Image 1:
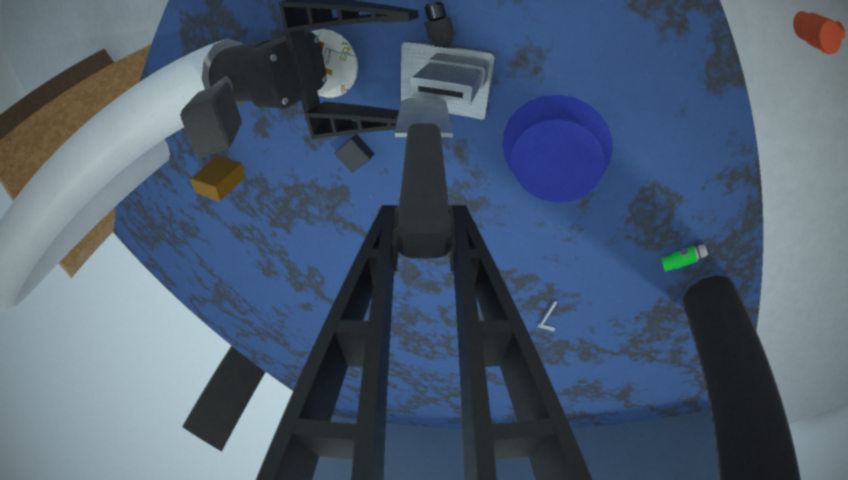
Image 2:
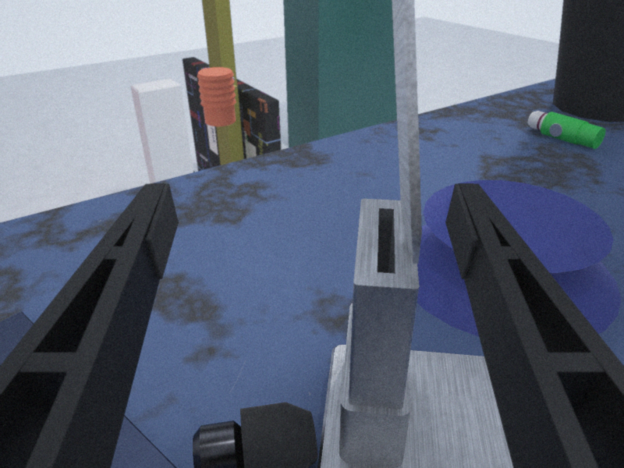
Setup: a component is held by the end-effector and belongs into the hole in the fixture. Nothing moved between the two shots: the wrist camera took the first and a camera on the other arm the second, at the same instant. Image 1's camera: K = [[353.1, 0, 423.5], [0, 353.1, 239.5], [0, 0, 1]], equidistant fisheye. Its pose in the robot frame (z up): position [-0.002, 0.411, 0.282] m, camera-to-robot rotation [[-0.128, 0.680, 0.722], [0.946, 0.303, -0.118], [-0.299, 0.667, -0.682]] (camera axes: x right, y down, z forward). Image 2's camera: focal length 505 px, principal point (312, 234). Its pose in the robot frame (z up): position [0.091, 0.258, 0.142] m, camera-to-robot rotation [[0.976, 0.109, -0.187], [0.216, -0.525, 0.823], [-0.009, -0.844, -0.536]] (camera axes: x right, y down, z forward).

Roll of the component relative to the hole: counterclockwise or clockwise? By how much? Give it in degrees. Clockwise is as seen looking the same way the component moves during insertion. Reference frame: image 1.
counterclockwise, 3 deg
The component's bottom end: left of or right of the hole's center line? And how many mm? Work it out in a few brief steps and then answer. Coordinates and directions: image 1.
Tip at (423, 98), hole at (440, 91)
Gap along the axis ≈ 3.0 mm
Pushed straight in, it lands at (425, 97)
Its miss has a component of 15.1 px left
Scale that way ≈ 1.5 px/mm
Offset = 15.1 / 1.5 = 10.1 mm
=> left, 10.1 mm
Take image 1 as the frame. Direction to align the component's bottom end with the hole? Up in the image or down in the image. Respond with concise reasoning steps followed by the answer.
Tip at (423, 98), hole at (440, 91)
Gap along the axis ≈ 3.0 mm
Pushed straight in, it lands at (425, 97)
Its miss has a component of 7.3 px down in the image
Scale that way ≈ 1.41 px/mm
Offset = 7.3 / 1.41 = 5.2 mm
=> up
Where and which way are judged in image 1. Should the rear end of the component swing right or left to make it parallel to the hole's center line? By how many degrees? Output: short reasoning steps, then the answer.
Tip at (423, 98)
50 mm back along its center line: (423, 124)
If it were straight, that would be at (395, 131)
The difference has a component of 27.1 px right
At about 1.82 px/mm, that's 27.1 / 1.82 = 14.9 mm
Its rear end leans asin(14.9 / 50) = 17° that way, so its tip points left
=> left, 17 deg
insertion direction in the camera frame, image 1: [0.30, -0.67, 0.68]
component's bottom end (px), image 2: (411, 251)
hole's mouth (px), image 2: (386, 237)
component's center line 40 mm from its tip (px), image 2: (404, 70)
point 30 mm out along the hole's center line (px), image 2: (395, 123)
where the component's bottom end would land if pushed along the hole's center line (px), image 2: (410, 261)
